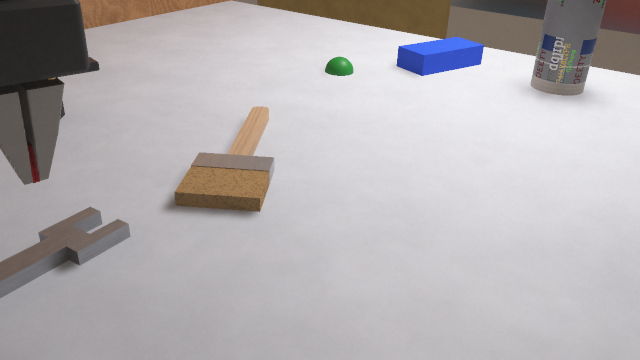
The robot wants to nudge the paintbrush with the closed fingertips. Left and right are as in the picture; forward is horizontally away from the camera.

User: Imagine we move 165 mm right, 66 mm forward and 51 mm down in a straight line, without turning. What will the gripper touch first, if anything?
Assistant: The paintbrush
